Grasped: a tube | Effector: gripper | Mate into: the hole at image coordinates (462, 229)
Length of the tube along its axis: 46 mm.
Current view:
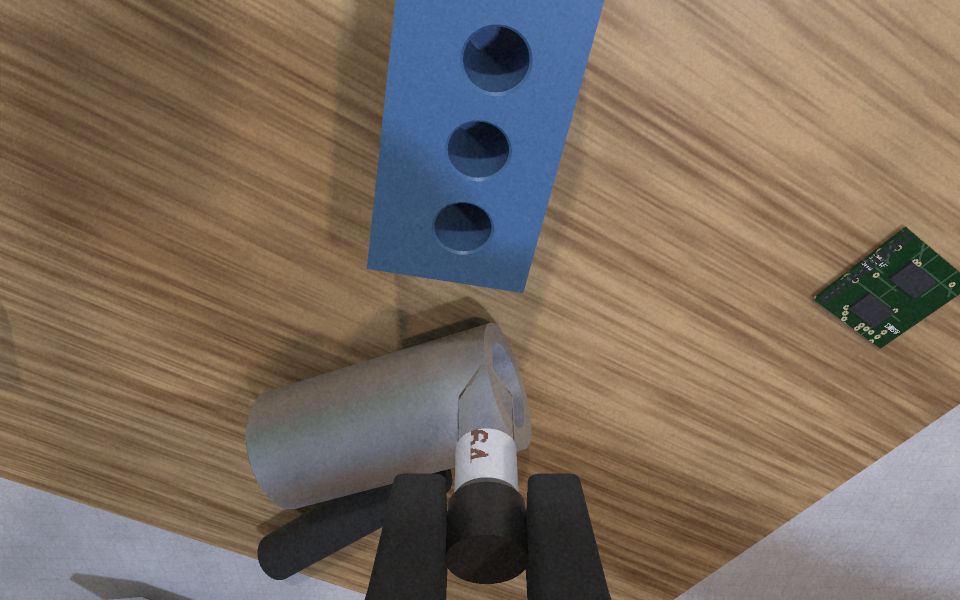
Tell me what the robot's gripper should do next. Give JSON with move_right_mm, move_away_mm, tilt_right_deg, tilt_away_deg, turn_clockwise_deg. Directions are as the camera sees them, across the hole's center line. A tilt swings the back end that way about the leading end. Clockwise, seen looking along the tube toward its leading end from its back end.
{"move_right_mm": -5.8, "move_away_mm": -23.2, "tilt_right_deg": -1, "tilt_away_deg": 1, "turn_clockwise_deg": 0}
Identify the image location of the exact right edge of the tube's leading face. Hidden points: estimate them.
(491, 368)
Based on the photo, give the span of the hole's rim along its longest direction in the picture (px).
57
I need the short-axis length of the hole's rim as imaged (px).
48
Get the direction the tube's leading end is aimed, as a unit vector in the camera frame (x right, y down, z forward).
[0.00, -0.60, 0.80]
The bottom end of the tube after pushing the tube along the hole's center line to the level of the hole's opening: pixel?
(486, 313)
